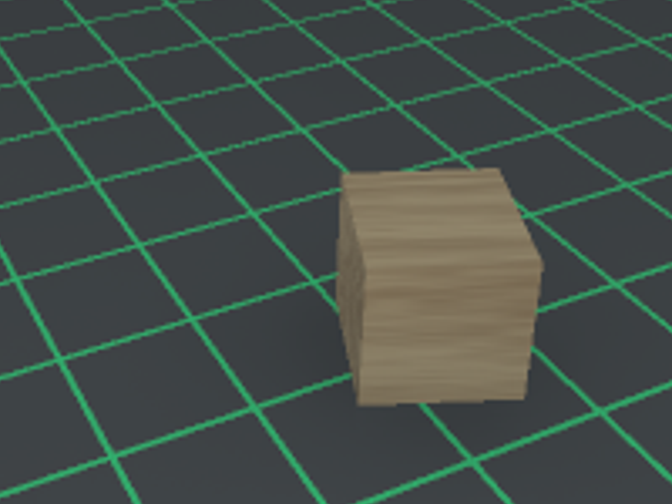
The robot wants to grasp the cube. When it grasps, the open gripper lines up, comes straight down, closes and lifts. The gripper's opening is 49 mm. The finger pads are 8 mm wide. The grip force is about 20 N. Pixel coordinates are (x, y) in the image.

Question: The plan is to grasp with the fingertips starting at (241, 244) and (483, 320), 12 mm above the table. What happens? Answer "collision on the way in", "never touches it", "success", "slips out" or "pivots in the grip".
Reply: collision on the way in
